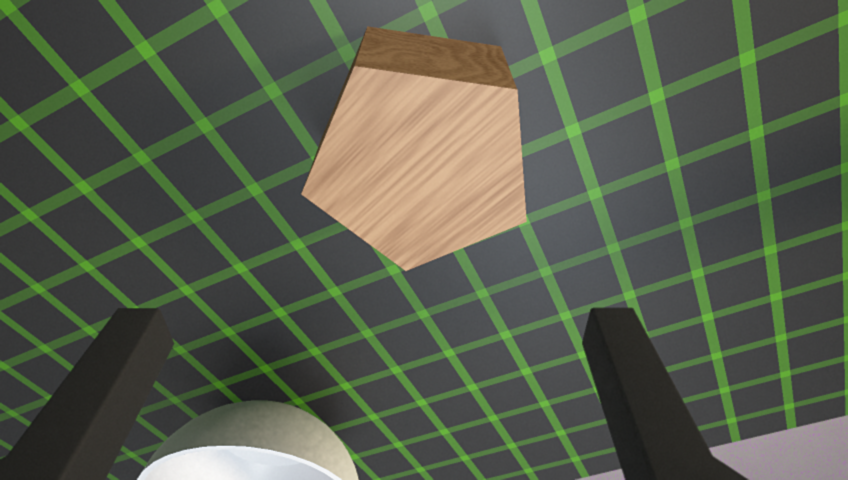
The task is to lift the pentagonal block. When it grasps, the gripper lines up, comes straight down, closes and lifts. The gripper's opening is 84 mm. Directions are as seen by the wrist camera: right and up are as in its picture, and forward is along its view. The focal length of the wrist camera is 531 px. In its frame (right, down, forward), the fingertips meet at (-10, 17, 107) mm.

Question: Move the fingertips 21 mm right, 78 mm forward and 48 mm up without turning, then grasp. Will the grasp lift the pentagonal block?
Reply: No.

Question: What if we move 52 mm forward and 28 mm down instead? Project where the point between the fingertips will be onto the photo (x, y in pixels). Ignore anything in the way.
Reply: (391, 394)

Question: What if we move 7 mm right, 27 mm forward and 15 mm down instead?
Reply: (412, 368)
